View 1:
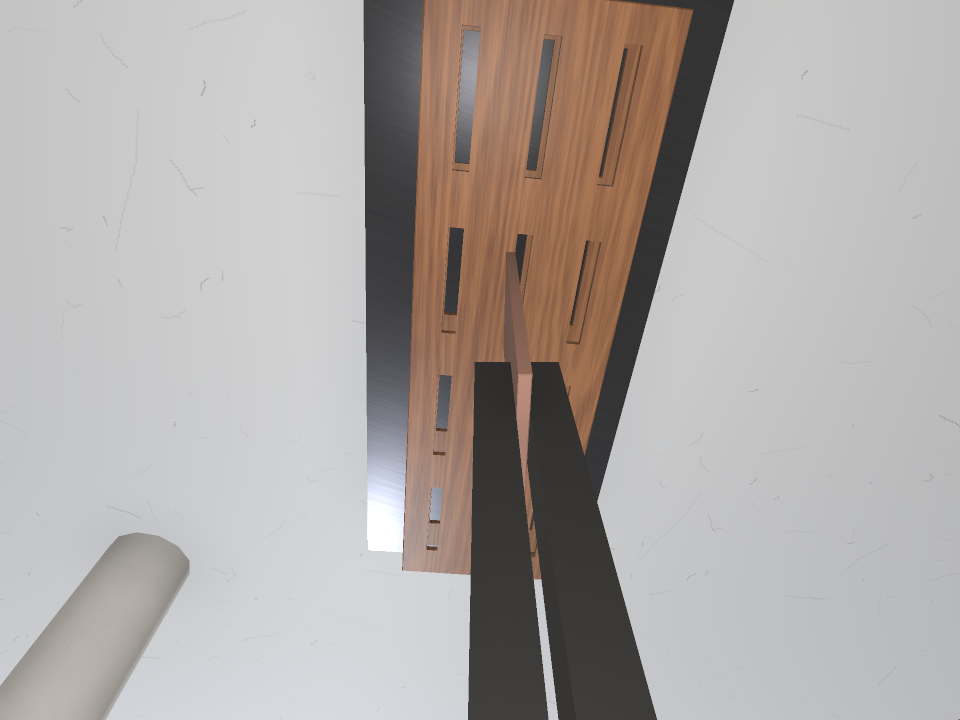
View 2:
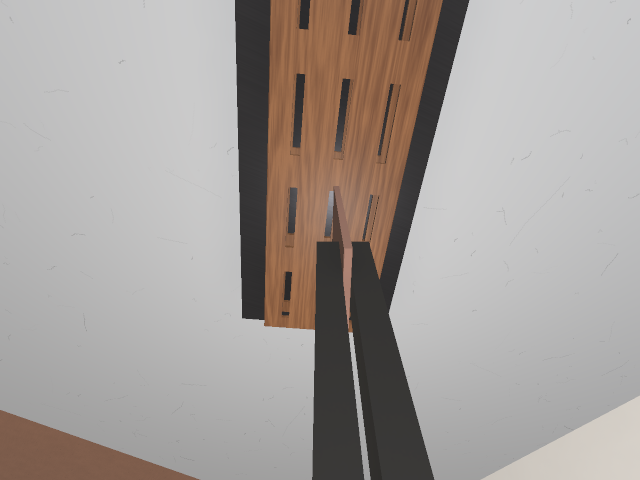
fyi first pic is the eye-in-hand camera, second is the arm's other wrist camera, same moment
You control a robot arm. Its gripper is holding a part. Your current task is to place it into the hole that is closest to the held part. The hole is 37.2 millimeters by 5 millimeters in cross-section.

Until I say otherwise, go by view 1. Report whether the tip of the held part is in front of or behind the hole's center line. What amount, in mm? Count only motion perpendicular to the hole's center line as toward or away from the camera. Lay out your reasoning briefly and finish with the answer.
View 1: tip at [509, 301], hole at [517, 289]
View 2: tip at [335, 216], hole at [330, 222]
Let g be the gap along the axis, d the offset away from view 1's camera, and s the offset to the right in view 1
s ≈ -3.5 mm
In view 1 it looks 3.6 mm out along the axis: 0.36 g + 0.93 d + 0.03 s = 3.6
In view 2 it looks -3.1 mm out along the axis: 0.43 g - 0.9 d + 0.09 s = -3.1
Solving: g = 1.0 mm, d = 3.6 mm
Answer: 3.6 mm behind
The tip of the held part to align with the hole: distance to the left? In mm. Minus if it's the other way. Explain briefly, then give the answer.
Tip at [509, 301], hole at [517, 289]
Gap along the axis ≈ 1.0 mm
Pushed straight in, it lands at [508, 300]
Its miss has a component of 10.5 px to the left
Scale that way ≈ 2.97 px/mm
Offset = 10.5 / 2.97 = 3.5 mm
Answer: -3.5
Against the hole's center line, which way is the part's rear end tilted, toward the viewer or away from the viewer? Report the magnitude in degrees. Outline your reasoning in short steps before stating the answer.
Tip at [509, 301]
50 mm back along its center line: [516, 384]
If it were straight, that would be at [518, 376]
The difference has a component of 7.3 px away from the viewer
At about 3.36 px/mm, that's 7.3 / 3.36 = 2.2 mm
Its rear end leans asin(2.2 / 50) = 3° that way, so its tip points toward the viewer
Answer: 3 deg away
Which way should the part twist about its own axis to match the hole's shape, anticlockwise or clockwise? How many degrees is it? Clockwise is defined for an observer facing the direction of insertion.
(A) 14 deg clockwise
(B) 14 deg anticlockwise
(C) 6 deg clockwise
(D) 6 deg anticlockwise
C
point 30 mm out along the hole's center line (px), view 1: [524, 326]
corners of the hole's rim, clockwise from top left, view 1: [517, 233], [533, 235], [517, 339], [503, 338]
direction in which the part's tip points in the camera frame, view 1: [0.01, -0.52, 0.86]
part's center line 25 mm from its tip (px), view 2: [338, 235]
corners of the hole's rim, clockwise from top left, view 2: [329, 190], [338, 191], [331, 251], [322, 250]
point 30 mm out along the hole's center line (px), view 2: [332, 249]
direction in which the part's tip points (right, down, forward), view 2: [-0.01, -0.44, 0.90]
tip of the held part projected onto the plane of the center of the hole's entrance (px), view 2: [335, 215]
